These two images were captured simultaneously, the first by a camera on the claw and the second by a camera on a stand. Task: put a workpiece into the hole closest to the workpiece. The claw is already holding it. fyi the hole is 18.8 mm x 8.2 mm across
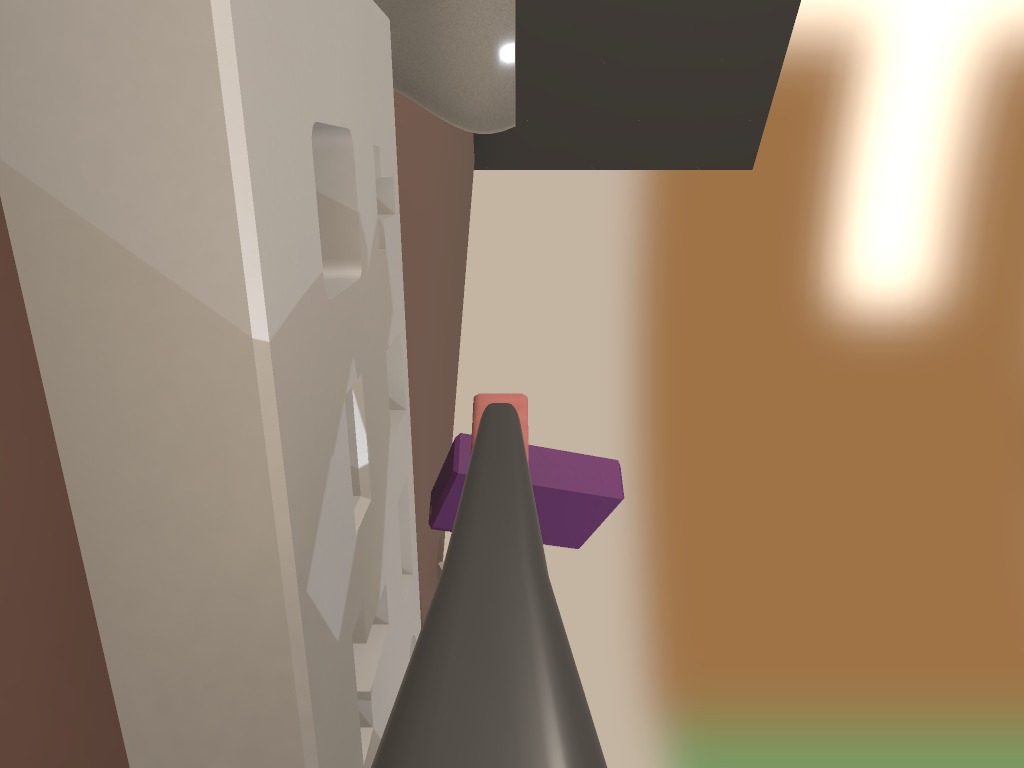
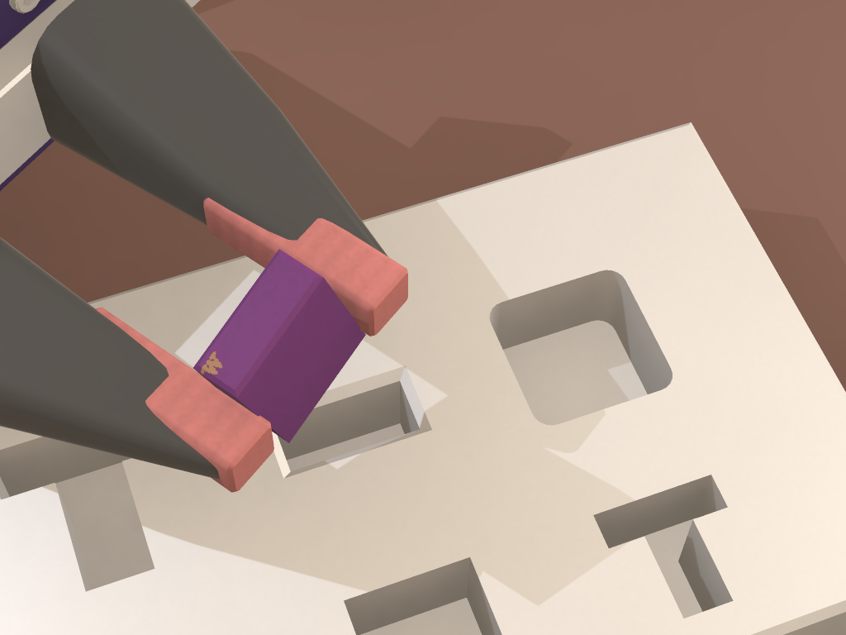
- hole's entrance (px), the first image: (359, 452)
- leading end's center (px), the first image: (441, 482)
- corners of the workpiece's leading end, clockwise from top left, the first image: (455, 437), (453, 471), (428, 523), (431, 492)
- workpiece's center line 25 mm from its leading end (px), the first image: (595, 506)
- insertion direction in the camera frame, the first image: [-1.00, 0.00, 0.00]
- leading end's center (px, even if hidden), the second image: (308, 376)
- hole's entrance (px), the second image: (345, 421)
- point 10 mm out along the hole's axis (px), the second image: (343, 385)
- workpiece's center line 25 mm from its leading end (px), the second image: (258, 323)
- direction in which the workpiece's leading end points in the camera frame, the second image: [0.17, 0.28, 0.94]
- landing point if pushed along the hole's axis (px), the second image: (313, 420)
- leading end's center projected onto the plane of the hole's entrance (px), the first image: (358, 482)
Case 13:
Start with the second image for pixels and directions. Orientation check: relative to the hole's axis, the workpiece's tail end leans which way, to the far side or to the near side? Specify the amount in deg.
near side, 14°
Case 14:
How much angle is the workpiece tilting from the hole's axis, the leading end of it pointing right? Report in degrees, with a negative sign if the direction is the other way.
+12
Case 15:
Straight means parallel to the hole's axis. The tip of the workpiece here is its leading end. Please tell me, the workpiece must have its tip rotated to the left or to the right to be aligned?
To the left.
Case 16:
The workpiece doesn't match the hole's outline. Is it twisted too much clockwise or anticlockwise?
anticlockwise
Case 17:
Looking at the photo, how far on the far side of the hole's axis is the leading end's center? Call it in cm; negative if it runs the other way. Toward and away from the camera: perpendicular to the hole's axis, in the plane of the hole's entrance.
+0.1
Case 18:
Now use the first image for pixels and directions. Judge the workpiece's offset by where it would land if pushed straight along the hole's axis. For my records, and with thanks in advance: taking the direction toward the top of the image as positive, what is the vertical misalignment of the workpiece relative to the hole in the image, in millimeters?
-4 mm
